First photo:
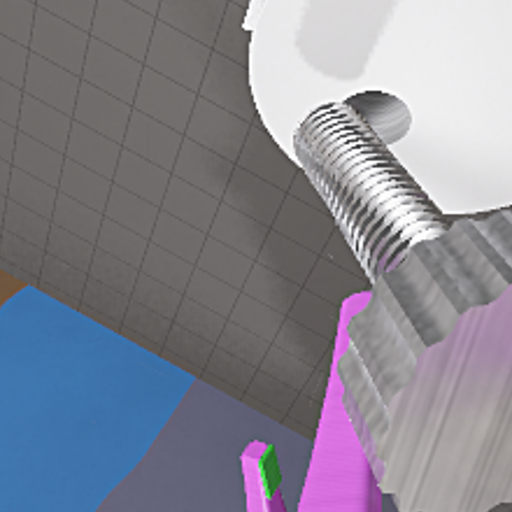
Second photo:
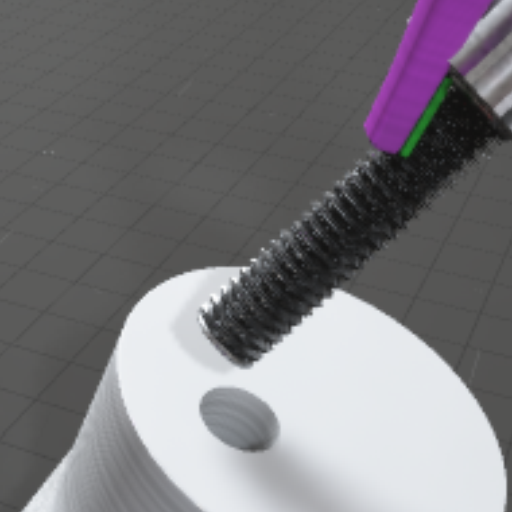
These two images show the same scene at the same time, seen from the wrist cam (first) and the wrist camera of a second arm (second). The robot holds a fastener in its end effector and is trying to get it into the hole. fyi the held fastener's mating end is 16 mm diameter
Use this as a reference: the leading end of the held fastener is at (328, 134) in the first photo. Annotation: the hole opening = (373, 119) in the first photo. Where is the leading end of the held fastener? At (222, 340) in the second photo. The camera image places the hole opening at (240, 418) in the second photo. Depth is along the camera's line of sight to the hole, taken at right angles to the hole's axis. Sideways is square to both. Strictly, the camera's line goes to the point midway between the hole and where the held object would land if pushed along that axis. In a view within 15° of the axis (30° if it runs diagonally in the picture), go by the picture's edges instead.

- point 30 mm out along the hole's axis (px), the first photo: (367, 223)
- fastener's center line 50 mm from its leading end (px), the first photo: (431, 280)
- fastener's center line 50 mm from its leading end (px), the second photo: (429, 152)
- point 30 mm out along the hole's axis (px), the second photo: (304, 309)
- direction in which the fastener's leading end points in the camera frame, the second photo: [-0.67, 0.61, 0.43]
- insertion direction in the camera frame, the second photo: [-0.28, 0.63, 0.72]
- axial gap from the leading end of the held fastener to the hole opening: 12 mm
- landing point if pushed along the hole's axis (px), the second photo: (200, 382)
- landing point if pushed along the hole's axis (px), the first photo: (333, 96)
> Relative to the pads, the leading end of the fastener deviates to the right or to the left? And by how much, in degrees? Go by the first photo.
left, 26°
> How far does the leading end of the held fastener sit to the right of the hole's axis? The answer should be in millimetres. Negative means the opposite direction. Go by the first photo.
-10
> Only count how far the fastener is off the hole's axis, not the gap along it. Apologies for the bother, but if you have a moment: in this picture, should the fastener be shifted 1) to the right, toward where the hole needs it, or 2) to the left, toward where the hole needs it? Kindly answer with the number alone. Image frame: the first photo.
1
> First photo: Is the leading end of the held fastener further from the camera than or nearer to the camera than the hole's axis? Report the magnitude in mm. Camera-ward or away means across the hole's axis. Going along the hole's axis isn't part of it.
nearer, 6 mm
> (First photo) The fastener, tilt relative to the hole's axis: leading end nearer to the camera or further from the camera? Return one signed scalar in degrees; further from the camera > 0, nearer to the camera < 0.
17
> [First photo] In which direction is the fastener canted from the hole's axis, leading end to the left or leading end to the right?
left
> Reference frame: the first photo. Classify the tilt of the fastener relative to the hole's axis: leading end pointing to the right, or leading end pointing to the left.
left
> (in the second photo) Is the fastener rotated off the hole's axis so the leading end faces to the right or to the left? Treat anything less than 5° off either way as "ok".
left
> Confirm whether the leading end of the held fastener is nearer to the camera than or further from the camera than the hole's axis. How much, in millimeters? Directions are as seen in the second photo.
further, 4 mm
